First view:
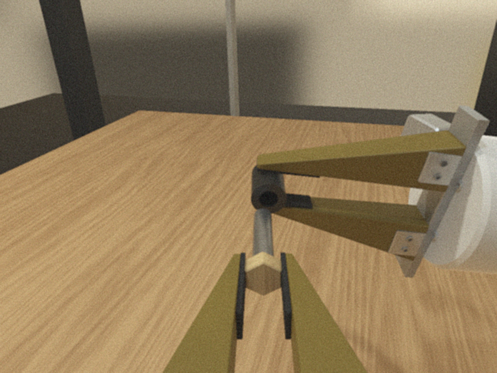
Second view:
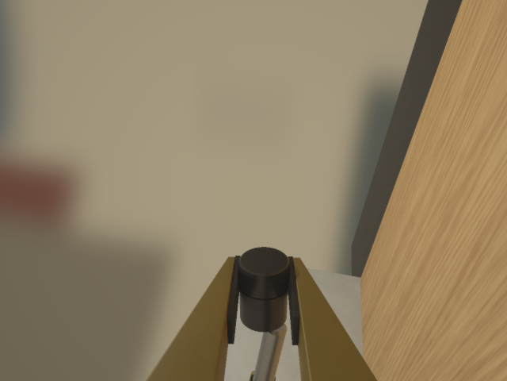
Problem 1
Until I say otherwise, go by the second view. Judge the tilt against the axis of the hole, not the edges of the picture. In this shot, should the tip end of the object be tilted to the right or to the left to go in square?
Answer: It should be tilted to the left.
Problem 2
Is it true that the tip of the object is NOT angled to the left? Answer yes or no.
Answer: yes
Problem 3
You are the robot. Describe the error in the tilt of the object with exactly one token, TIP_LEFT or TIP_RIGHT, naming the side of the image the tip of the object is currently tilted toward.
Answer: TIP_RIGHT
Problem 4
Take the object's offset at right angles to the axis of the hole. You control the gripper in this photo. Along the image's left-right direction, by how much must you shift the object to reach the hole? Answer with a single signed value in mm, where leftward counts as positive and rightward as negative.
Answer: +5.3 mm
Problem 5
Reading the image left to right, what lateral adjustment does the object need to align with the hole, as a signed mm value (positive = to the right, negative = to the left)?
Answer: -5.3 mm
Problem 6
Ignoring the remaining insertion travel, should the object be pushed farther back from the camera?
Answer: No.
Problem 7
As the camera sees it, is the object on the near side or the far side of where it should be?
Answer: the far side
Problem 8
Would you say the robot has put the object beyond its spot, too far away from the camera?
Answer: Yes
